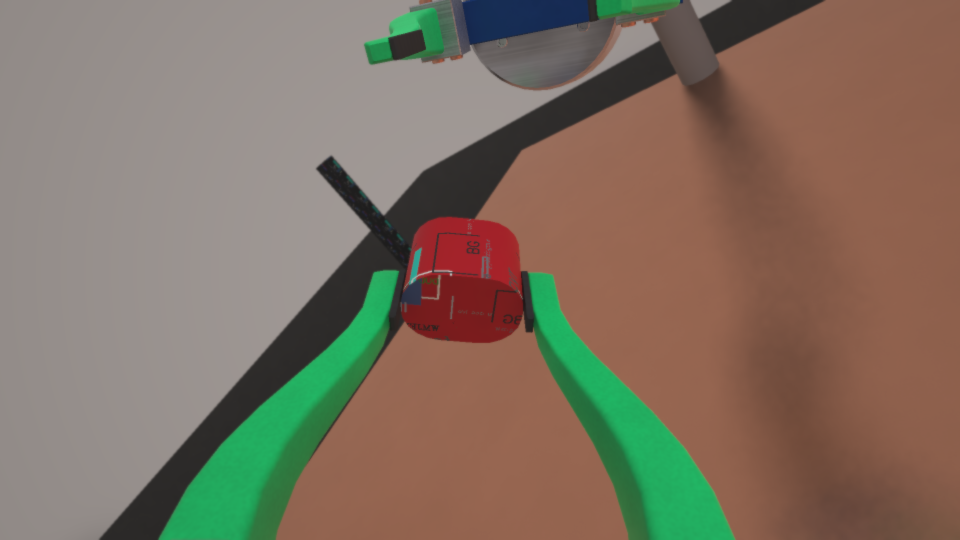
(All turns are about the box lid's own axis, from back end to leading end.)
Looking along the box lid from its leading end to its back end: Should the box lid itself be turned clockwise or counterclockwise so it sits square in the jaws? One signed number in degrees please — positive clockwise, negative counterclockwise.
5

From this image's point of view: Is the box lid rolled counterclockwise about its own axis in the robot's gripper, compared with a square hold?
no

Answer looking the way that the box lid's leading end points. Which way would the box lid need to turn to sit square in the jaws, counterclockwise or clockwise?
counterclockwise
